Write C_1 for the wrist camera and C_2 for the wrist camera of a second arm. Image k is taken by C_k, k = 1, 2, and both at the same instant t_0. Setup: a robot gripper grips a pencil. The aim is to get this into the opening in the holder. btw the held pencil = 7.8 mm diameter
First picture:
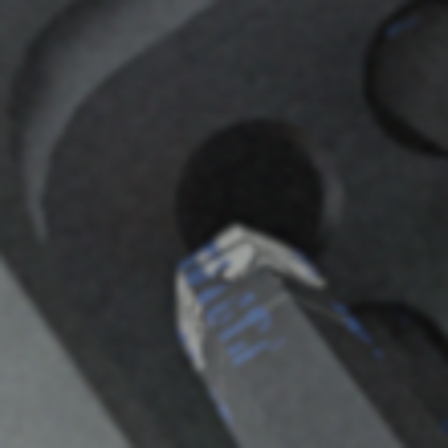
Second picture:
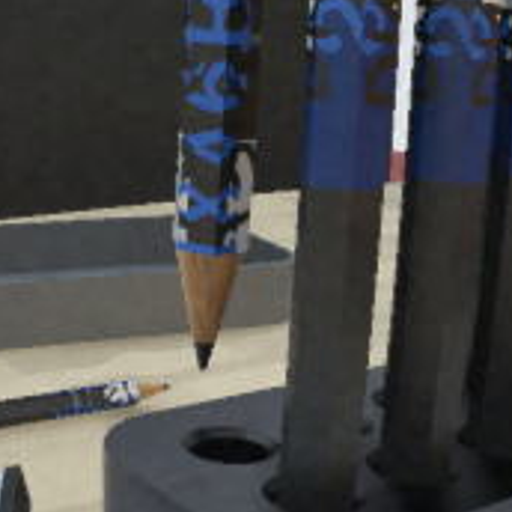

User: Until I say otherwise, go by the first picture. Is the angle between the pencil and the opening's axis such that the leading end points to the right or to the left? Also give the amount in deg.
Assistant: 1° left
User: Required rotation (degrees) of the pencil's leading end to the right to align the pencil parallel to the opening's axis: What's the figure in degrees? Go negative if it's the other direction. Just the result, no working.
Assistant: +1
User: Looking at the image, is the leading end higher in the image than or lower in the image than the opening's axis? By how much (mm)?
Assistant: 2 mm lower
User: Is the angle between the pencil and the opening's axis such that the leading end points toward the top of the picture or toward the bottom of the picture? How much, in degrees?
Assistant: 1° up
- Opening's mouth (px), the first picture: (258, 202)
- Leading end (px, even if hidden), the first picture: (215, 258)
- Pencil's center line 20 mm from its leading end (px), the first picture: (258, 322)
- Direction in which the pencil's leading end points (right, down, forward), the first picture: [0.04, -0.29, 0.96]
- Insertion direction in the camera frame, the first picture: [0.05, -0.27, 0.96]
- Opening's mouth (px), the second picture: (230, 444)
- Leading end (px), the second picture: (202, 369)
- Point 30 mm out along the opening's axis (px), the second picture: (247, 157)
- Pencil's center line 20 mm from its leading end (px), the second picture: (214, 171)
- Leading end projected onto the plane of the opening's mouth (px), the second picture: (198, 450)
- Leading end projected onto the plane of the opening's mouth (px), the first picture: (201, 237)
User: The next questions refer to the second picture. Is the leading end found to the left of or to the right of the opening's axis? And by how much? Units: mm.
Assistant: 3 mm left
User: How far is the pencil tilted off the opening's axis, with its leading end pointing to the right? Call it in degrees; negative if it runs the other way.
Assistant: -1
